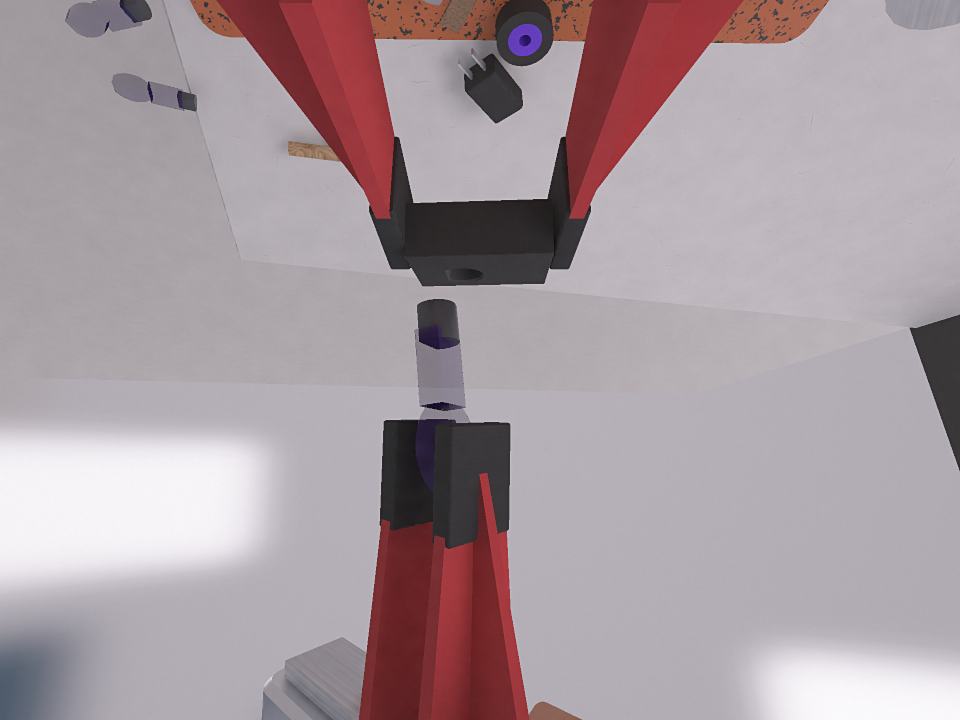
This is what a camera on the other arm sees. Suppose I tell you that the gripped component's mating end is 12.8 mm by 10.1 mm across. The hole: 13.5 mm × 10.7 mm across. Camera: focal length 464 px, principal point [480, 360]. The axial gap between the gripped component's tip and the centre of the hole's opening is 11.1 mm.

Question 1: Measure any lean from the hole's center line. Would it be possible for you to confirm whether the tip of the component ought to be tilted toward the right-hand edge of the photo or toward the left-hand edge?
It ought to be tilted toward the right-hand edge.
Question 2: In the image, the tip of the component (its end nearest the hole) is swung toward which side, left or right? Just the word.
left
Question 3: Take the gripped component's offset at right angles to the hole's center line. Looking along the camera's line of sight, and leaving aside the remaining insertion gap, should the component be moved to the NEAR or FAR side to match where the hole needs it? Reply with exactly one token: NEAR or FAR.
FAR
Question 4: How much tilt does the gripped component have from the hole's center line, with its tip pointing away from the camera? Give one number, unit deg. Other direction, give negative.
+7.2
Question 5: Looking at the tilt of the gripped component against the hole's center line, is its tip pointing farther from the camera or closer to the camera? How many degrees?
Farther, 7.2°
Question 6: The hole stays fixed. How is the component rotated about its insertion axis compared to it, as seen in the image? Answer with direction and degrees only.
counterclockwise 20.3 degrees
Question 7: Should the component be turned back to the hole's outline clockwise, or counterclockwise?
clockwise
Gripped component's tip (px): [435, 306]
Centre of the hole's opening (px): [461, 275]
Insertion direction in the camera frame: [-0.01, -0.99, 0.13]
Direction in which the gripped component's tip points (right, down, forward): [-0.10, -0.96, 0.25]
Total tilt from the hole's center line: 8.6°
